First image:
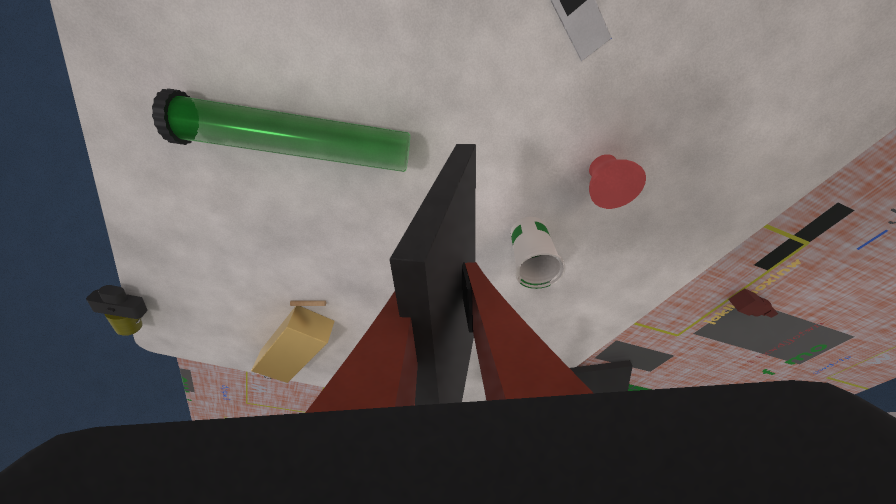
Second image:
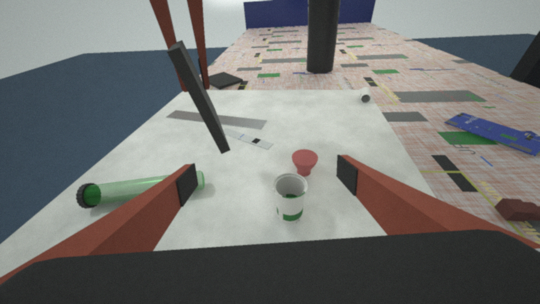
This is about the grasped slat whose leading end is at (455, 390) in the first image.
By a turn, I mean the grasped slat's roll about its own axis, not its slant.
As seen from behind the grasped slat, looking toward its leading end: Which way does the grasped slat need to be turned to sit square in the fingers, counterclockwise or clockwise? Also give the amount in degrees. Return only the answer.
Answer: Counterclockwise, 15 degrees
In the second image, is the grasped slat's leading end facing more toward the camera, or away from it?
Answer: Toward
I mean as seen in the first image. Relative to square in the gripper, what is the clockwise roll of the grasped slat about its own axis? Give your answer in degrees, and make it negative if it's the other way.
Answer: 15
